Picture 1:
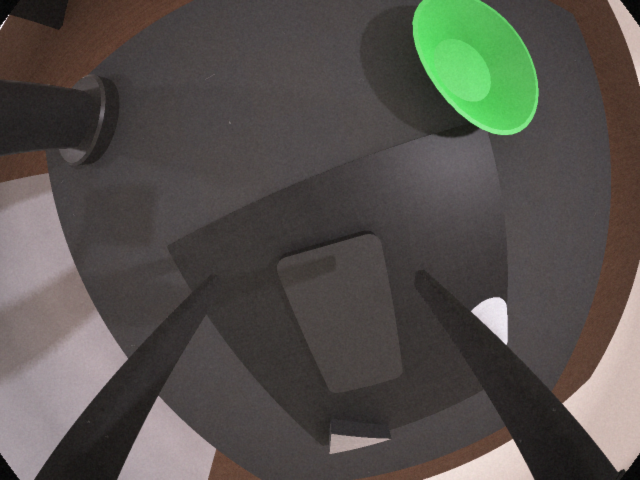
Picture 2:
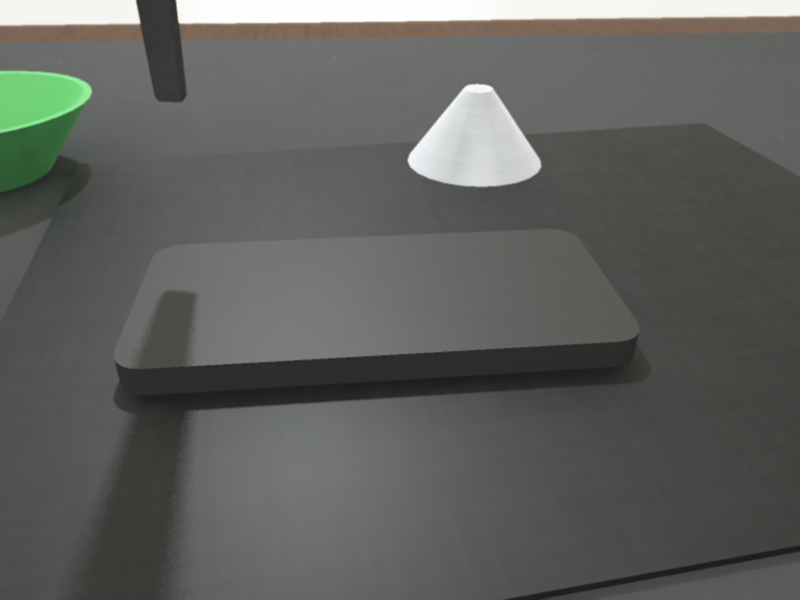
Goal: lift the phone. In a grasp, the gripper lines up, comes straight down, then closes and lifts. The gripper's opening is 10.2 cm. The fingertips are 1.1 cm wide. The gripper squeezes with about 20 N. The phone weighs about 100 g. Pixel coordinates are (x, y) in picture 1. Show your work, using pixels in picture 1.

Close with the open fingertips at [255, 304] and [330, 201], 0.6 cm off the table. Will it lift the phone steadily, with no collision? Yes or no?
Way in: clear.
The fingers overlap it by 0.4 cm from their tips.
They meet a corner or a slope.
That's too steep for friction to hold.
Answer: No
